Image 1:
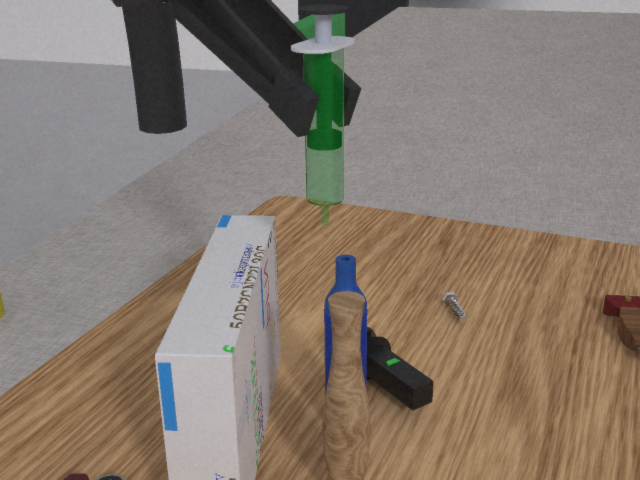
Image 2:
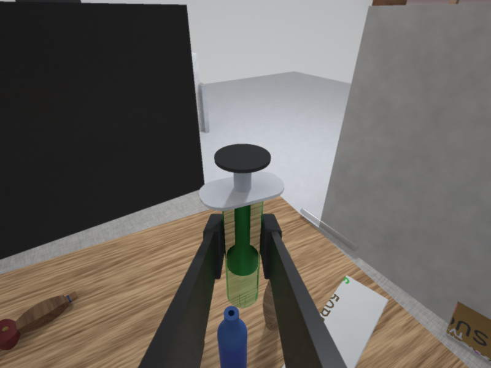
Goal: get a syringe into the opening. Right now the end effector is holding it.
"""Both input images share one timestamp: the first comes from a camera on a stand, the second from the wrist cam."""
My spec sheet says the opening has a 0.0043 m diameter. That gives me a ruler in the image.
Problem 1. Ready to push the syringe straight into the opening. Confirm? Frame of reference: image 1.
Not yet. Shift the syringe 10 mm to the right. Then push it straight in.
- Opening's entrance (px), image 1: (345, 258)
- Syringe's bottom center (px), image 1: (325, 224)
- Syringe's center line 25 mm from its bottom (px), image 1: (324, 176)
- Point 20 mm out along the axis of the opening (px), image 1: (345, 221)
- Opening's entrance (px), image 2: (231, 312)
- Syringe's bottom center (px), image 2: (242, 306)
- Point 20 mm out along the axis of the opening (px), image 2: (230, 295)
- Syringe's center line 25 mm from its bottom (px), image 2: (242, 281)
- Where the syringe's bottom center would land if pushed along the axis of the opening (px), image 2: (242, 322)
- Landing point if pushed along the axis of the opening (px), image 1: (325, 258)
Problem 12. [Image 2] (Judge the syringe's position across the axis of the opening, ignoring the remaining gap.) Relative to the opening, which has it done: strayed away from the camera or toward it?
toward
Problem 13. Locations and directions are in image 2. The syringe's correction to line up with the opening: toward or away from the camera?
Away
